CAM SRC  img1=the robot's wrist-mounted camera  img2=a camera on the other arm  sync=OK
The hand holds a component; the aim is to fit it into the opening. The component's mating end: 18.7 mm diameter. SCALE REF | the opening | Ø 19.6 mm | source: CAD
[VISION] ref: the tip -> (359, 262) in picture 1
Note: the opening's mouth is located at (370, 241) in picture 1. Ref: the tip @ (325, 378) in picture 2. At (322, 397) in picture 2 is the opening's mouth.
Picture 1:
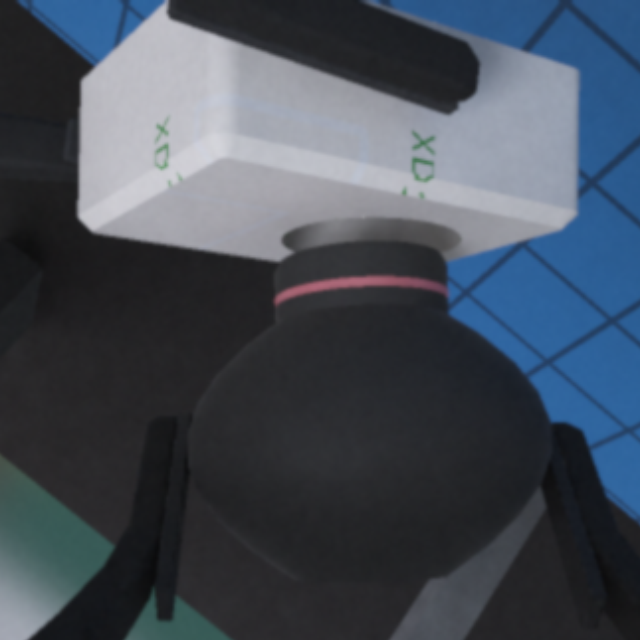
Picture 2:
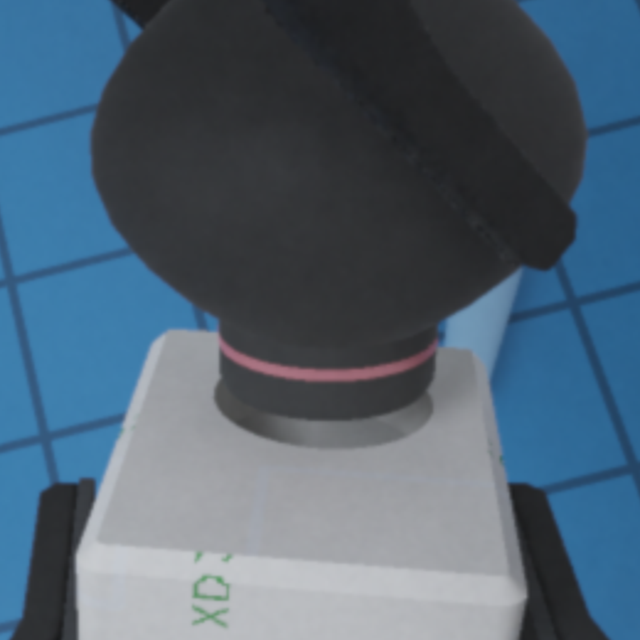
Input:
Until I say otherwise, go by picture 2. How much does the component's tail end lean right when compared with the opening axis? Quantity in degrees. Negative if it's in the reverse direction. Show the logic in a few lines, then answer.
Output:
Tip at (325, 378)
20 mm back along its center line: (333, 145)
If it were straight, that would be at (345, 147)
The difference has a component of 11.9 px left
At about 12.68 px/mm, that's 11.9 / 12.68 = 0.9 mm
Its tail end leans asin(0.9 / 20) = 3° that way, so its tip points right
Answer: -3
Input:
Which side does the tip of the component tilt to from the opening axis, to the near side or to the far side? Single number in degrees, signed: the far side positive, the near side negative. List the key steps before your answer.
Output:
If it were straight, the component would be seen about 65° from end-on
It's seen about 67° from end-on
Its tail end leans 67 - 65 = 2° to the far side, so its tip points to the near side
Answer: -2
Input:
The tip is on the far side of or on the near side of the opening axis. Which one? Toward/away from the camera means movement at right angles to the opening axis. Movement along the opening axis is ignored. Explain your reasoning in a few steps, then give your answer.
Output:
Picture 2: tip at (325, 378), opening at (322, 397)
Picture 1: tip at (359, 262), opening at (370, 241)
Let g be the gap along the axis, d the offset away from picture 2's camera, and s the offset to the right in picture 2
s ≈ 0.1 mm
In picture 2 it looks 1.7 mm out along the axis: 0.9 g + 0.43 d = 1.7
In picture 1 it looks -1.1 mm across the axis (right is positive): 0.8 d - 0.6 s = -1.1
Solving: g = 2.5 mm, d = -1.3 mm
Answer: Near side
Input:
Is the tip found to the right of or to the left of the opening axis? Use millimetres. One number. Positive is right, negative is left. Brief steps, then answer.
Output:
Tip at (325, 378), opening at (322, 397)
Gap along the axis ≈ 2.5 mm
Pushed straight in, it lands at (323, 403)
Its miss has a component of 1.5 px right
Scale that way ≈ 11.3 px/mm
Offset = 1.5 / 11.3 = 0.1 mm
Answer: 0.1
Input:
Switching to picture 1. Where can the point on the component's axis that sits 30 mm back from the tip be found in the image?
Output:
(369, 538)
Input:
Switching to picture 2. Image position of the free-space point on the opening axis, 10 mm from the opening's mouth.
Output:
(331, 291)
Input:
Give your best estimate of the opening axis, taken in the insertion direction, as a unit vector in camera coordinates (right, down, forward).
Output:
[-0.02, 0.84, 0.53]
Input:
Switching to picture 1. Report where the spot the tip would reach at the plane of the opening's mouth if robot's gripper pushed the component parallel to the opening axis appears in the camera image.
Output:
(360, 240)
